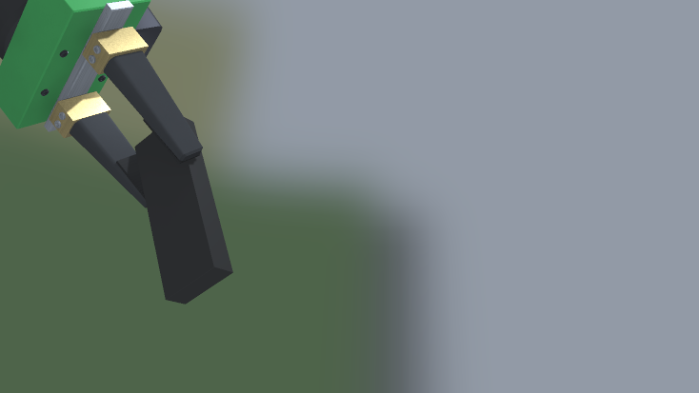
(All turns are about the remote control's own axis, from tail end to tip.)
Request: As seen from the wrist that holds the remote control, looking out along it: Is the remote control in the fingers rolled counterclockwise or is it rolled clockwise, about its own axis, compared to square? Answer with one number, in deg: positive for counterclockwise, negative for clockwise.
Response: 18
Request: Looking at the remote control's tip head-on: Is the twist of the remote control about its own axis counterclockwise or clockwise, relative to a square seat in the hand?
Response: Clockwise
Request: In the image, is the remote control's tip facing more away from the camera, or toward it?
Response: Toward
